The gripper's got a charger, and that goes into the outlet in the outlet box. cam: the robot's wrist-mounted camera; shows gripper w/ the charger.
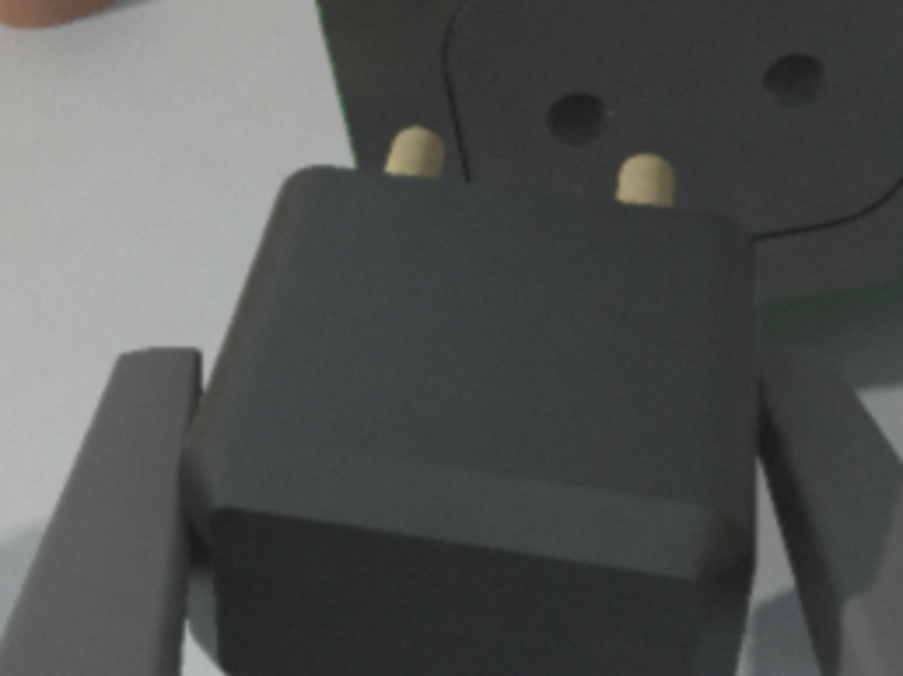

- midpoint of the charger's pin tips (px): [532, 159]
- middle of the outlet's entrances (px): [685, 100]
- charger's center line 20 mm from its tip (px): [504, 318]
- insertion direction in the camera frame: [0.00, -0.48, 0.88]
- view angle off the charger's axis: 37 deg
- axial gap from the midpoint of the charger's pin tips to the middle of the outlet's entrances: 9 mm
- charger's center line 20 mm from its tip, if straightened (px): [560, 307]
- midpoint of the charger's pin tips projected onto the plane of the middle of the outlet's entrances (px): [522, 104]
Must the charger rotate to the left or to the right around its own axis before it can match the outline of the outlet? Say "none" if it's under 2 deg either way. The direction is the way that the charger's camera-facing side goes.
left
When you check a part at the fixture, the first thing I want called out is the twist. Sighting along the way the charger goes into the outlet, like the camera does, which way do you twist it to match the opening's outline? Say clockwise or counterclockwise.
counterclockwise
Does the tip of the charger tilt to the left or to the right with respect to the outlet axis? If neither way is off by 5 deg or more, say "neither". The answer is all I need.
right
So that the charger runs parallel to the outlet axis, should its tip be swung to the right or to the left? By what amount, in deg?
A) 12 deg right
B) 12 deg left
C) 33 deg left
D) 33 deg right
B
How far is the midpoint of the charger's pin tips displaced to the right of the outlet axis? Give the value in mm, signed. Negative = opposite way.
-14
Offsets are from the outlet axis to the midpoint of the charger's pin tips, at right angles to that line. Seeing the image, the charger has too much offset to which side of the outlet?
The left
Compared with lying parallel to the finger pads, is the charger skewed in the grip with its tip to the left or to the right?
right
